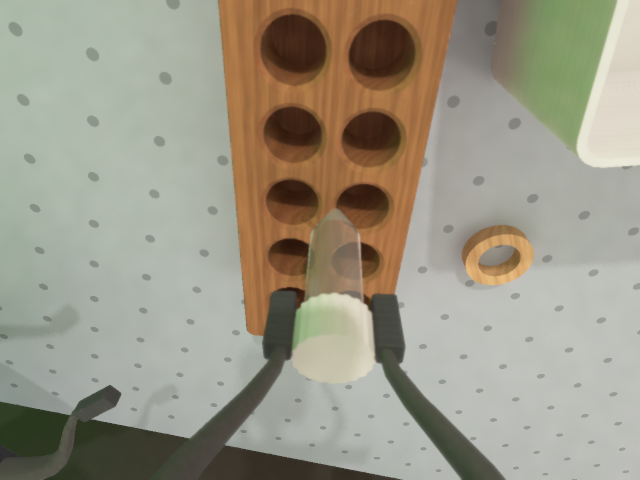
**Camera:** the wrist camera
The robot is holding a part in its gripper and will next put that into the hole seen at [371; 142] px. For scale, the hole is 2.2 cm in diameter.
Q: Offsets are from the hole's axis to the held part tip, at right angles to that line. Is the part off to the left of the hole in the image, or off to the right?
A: It's off to the left.
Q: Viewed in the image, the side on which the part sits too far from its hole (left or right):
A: Left
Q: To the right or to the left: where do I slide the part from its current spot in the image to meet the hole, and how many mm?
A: To the right, 15.4 mm
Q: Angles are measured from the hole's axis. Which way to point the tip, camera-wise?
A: Away from the camera.
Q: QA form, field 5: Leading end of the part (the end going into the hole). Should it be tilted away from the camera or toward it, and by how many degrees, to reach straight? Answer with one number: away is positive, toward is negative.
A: 2.9°
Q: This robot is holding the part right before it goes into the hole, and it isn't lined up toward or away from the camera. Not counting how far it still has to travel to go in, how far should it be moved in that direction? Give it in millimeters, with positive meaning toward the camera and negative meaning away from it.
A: +27.7 mm
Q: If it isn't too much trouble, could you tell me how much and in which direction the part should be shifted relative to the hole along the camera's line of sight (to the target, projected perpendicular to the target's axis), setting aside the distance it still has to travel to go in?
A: 27.7 mm toward the camera
